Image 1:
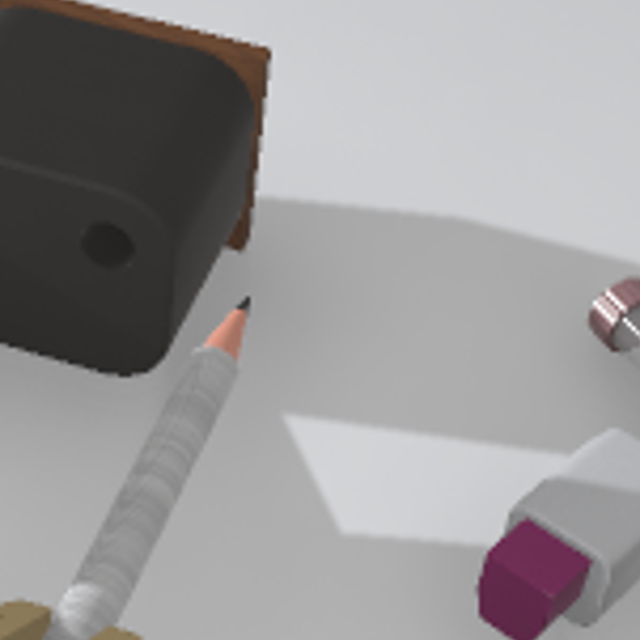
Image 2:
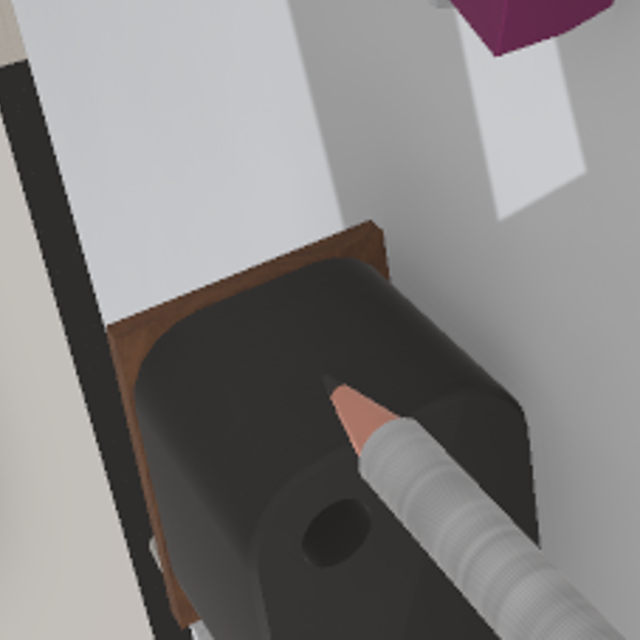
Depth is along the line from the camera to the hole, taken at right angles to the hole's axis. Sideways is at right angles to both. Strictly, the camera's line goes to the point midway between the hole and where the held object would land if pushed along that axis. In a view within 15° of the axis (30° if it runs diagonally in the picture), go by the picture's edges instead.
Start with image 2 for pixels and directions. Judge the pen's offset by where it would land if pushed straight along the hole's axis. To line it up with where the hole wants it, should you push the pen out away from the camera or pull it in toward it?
Push out

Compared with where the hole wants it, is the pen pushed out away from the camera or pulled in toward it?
Pulled in
